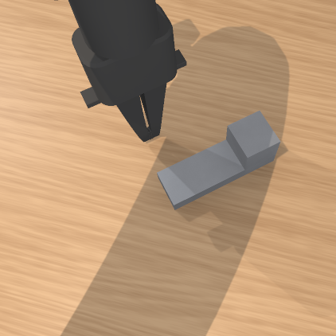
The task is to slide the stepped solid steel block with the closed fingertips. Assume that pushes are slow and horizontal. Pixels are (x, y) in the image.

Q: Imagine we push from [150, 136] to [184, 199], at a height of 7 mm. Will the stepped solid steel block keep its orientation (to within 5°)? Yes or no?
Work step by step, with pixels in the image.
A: In the image, it goes mostly down.
The center of mass is at [229, 157].
The push's line passes left of the center of mass.
Pushing down, left of the center of mass, turns it counterclockwise.
Answer: No
